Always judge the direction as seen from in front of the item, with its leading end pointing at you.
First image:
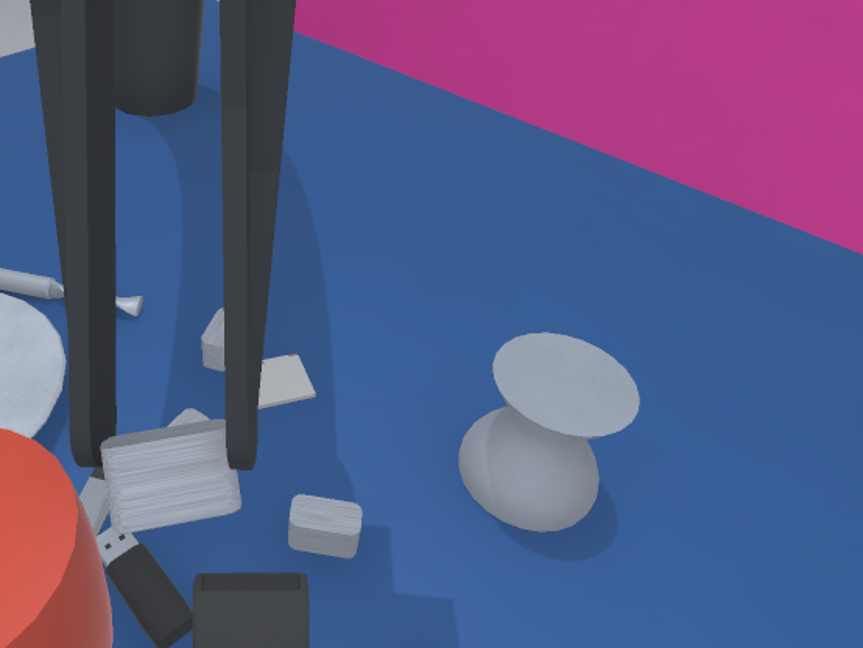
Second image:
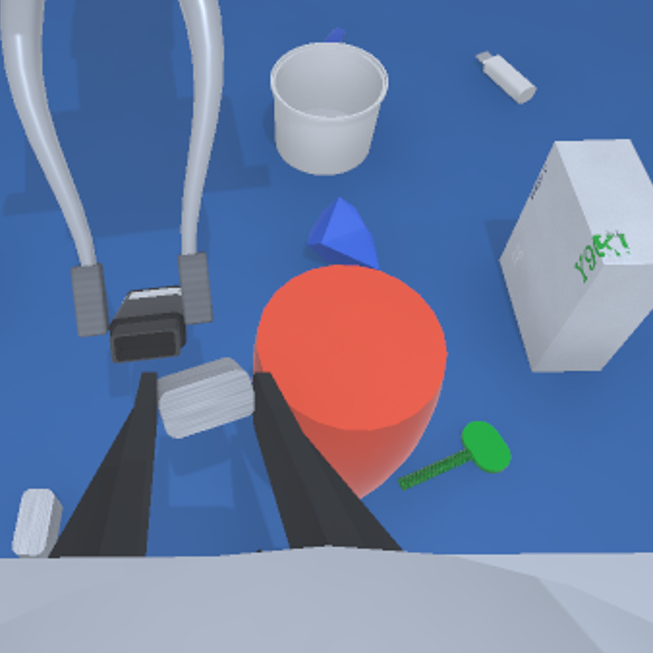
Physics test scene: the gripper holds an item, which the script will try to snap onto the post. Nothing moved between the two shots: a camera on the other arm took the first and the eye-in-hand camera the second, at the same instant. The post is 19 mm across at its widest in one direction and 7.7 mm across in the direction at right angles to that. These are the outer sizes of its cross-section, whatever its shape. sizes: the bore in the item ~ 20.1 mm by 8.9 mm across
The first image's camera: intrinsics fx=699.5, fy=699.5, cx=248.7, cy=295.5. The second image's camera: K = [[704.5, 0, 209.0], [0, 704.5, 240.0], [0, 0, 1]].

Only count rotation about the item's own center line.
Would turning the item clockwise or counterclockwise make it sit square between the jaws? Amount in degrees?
Counterclockwise, 16 degrees
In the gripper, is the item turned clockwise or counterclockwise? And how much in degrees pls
Clockwise, 16 degrees
